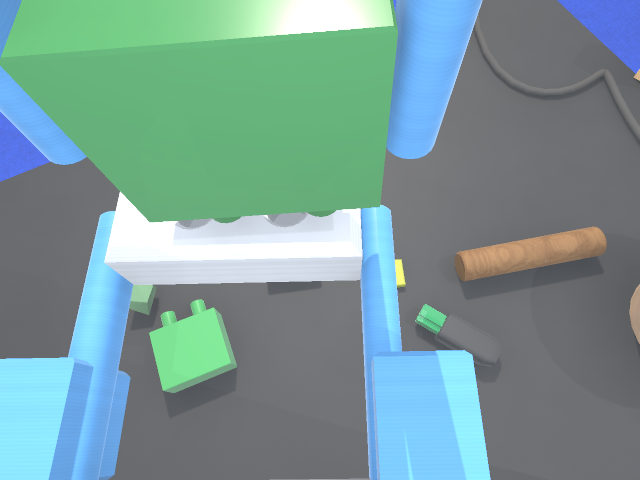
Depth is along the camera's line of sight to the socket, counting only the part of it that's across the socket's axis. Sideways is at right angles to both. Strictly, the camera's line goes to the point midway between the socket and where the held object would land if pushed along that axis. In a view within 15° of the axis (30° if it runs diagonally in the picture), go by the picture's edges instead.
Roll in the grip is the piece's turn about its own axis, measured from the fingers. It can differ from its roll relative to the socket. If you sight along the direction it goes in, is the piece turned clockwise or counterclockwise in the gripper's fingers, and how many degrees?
Counterclockwise, 1.9 degrees
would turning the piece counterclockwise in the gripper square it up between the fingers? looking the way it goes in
no
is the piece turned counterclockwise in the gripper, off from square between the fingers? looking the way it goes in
yes
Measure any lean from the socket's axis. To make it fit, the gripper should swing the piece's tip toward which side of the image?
Left
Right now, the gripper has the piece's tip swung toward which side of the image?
Right
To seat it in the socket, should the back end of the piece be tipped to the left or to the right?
right
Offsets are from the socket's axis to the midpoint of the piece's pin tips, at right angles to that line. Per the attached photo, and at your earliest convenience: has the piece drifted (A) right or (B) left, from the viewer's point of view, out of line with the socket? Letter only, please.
A
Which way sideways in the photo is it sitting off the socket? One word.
right
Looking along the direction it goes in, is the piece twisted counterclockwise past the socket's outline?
Yes.
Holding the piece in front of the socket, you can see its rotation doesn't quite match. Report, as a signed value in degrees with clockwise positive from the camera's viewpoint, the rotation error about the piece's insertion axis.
-1.8 degrees
